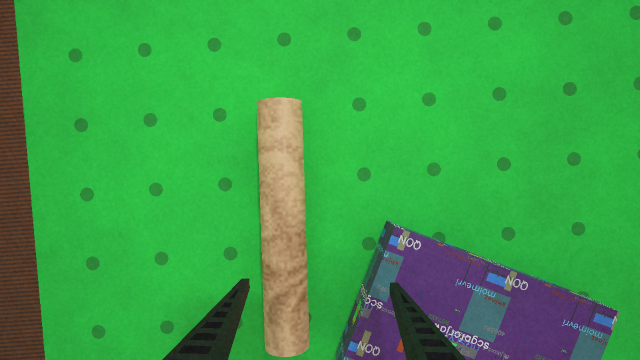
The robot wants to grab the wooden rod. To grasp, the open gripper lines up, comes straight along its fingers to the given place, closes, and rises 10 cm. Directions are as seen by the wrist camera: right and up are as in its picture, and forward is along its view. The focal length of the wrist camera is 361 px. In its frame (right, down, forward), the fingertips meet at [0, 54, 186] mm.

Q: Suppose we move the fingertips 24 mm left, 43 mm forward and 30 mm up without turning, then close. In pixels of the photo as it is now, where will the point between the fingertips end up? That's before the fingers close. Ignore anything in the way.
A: [281, 217]

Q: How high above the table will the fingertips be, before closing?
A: 14 mm

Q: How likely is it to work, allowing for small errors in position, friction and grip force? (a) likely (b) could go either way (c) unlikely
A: a
